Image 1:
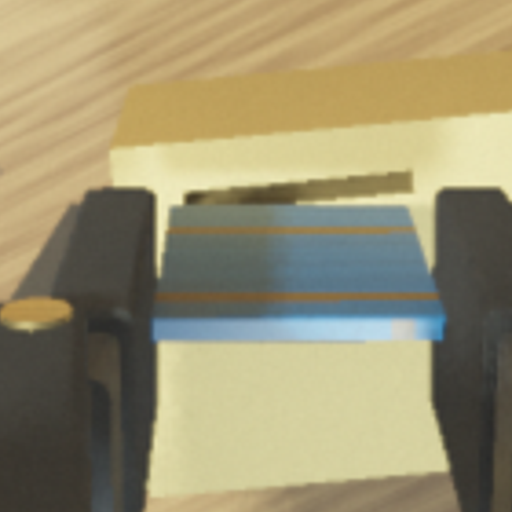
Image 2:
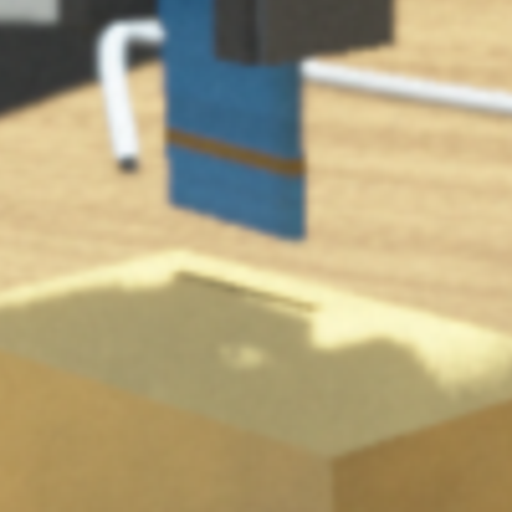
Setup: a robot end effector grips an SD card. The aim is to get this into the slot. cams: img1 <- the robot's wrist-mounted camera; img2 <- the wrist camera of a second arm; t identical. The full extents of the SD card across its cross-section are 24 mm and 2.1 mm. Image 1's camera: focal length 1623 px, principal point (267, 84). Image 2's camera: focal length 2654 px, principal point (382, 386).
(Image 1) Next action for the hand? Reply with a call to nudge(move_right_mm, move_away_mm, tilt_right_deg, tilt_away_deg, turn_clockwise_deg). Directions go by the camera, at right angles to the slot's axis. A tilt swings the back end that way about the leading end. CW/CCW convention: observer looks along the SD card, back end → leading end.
nudge(1.2, 0.0, 0, 0, -5)
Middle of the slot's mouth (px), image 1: (298, 192)
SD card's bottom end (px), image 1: (288, 214)
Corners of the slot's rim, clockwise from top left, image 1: (181, 191), (412, 170), (414, 193), (184, 214)
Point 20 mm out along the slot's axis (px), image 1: (305, 252)
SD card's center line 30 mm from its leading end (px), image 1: (298, 321)
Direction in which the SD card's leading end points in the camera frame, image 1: [-0.01, -0.22, 0.98]
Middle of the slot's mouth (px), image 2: (245, 289)
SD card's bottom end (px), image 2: (235, 223)
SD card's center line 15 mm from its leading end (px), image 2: (231, 91)
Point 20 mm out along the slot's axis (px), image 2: (239, 114)
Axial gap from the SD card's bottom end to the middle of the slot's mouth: 0.74 cm
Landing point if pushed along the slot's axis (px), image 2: (237, 288)
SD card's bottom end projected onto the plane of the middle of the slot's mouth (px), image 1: (286, 193)
